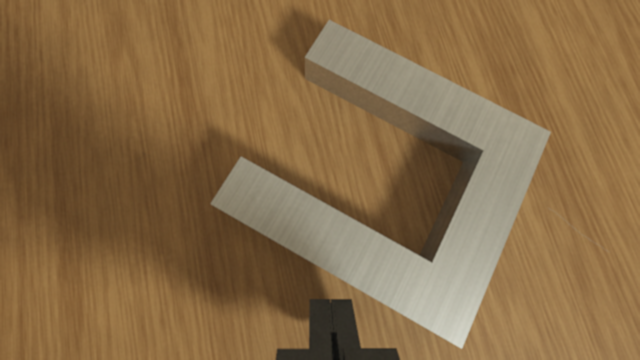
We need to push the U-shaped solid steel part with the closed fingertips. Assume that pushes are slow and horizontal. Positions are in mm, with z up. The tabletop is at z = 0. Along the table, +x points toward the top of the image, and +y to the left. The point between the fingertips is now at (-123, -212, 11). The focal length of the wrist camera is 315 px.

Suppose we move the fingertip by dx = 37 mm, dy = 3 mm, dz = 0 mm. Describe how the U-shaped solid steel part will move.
It slides, and turns clockwise by about 10° (seen from above).

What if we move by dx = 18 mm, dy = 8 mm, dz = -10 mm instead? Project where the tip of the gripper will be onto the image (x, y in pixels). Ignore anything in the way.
(311, 275)

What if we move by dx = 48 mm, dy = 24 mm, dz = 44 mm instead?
(269, 200)

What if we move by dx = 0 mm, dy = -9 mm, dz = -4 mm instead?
(347, 316)

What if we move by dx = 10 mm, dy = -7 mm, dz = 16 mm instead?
(348, 299)
